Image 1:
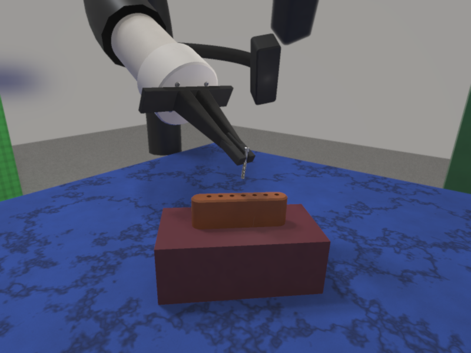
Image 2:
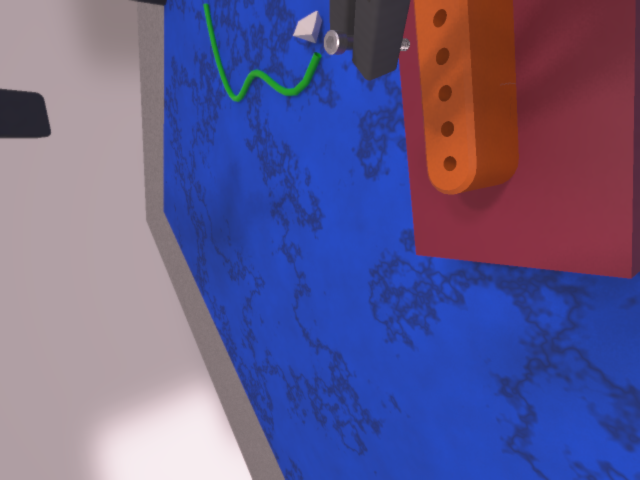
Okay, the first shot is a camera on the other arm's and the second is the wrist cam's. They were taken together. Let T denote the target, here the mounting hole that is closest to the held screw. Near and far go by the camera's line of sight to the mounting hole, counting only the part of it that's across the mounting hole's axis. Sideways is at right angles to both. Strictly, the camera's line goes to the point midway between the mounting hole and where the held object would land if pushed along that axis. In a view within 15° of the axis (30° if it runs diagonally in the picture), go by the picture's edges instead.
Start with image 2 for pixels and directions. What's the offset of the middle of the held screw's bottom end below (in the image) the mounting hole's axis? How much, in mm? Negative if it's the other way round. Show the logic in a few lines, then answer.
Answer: Leading end at [405, 44], mounting hole at [442, 56]
Gap along the axis ≈ 16.2 mm
Pushed straight in, it lands at [442, 51]
Its miss has a component of 4.8 px up in the image
Scale that way ≈ 4.05 px/mm
Offset = 4.8 / 4.05 = 1.2 mm
Answer: -1.2
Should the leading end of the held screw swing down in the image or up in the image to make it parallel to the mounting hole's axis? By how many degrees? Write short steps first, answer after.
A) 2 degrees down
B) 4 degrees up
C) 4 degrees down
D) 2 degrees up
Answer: Leading end at [405, 44]
20 mm back along its center line: [353, 43]
If it were straight, that would be at [348, 34]
The difference has a component of 7.8 px down in the image
At about 5.08 px/mm, that's 7.8 / 5.08 = 1.5 mm
Its back end leans asin(1.5 / 20) = 4° that way, so its leading end points up in the image
Answer: C
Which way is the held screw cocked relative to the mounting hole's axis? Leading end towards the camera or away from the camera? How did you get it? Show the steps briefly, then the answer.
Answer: If it were straight, the held screw would be seen about 42° from end-on
It's seen about 35° from end-on
Its back end leans 42 - 35 = 7° towards the camera, so its leading end points away from the camera
Answer: away
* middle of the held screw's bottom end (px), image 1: [242, 178]
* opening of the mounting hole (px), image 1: [243, 195]
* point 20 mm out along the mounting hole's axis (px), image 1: [244, 174]
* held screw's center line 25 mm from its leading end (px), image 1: [246, 150]
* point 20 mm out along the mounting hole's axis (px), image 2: [395, 48]
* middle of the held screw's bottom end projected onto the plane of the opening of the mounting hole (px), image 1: [241, 195]
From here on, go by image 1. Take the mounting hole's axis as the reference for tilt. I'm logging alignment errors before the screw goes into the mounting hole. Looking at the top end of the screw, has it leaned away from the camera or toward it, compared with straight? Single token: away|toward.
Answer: away
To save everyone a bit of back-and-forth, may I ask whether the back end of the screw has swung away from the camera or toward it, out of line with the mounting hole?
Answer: Away
